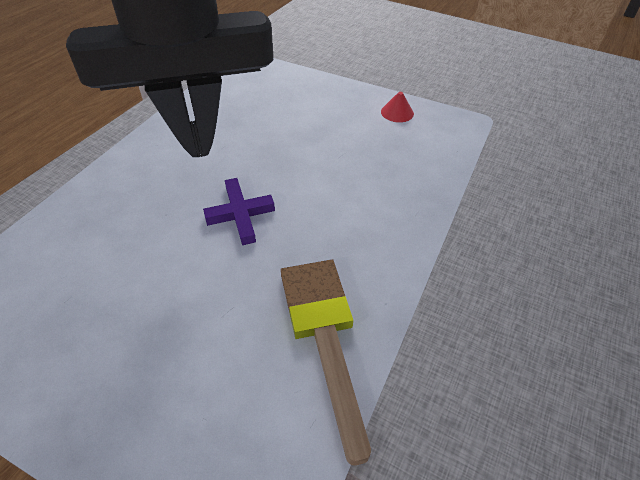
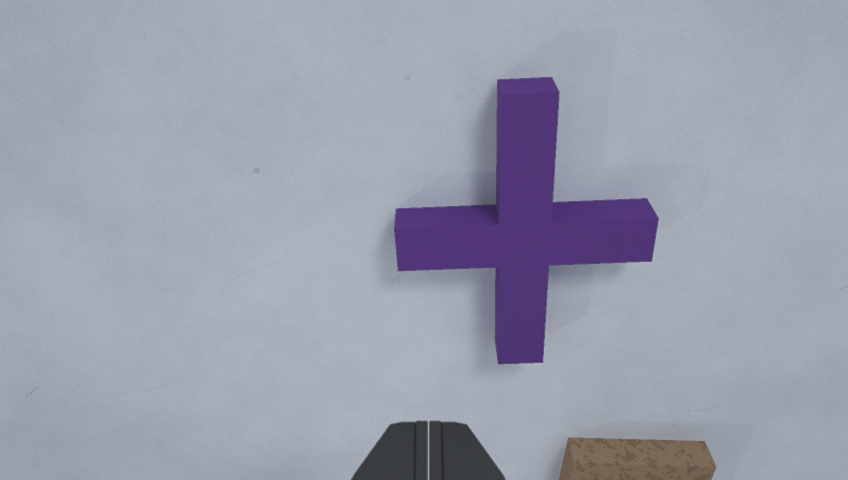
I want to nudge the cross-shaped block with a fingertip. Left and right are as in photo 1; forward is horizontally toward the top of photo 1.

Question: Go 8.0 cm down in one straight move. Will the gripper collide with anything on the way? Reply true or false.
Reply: true
